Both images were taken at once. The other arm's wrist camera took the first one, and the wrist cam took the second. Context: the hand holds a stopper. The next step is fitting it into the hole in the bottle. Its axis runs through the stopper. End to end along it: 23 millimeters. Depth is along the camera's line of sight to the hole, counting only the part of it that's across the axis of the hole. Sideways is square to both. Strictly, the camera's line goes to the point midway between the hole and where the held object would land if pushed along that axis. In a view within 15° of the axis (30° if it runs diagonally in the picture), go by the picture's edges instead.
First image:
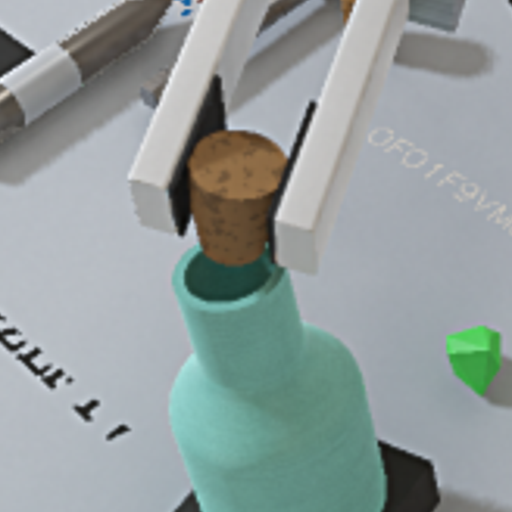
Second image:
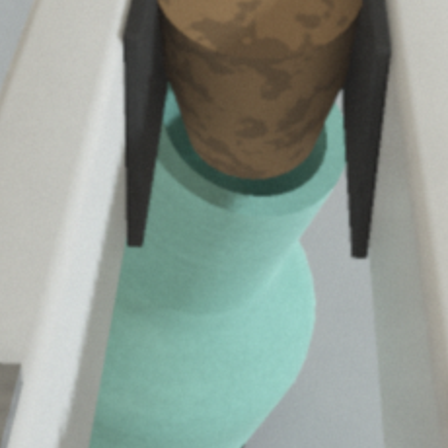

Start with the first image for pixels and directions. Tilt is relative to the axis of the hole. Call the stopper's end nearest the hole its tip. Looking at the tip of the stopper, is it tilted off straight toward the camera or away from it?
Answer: Away

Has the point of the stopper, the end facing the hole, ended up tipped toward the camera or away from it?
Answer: Away from it
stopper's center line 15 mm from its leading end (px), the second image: (257, 34)
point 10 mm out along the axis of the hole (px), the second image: (273, 71)
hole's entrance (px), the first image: (228, 270)
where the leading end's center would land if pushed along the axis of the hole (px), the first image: (237, 257)
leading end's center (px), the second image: (252, 124)
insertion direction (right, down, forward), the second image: [-0.29, 0.56, 0.77]
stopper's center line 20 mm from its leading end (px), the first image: (237, 174)
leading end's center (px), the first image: (232, 240)

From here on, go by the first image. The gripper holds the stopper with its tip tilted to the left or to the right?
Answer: The tip is tilted to the left.
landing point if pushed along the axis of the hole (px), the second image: (239, 150)
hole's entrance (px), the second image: (246, 122)

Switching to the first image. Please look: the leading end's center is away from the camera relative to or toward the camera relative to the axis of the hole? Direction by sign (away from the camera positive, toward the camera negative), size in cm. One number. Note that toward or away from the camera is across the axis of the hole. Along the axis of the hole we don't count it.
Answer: 0.3

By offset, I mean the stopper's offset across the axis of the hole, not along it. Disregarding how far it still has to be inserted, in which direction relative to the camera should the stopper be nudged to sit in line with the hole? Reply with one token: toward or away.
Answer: toward
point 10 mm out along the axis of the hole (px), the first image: (218, 236)

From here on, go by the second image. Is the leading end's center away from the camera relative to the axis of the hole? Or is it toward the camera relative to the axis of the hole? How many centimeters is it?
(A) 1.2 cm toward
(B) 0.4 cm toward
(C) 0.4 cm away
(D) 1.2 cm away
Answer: B

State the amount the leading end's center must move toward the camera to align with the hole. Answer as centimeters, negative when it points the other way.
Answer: -0.4
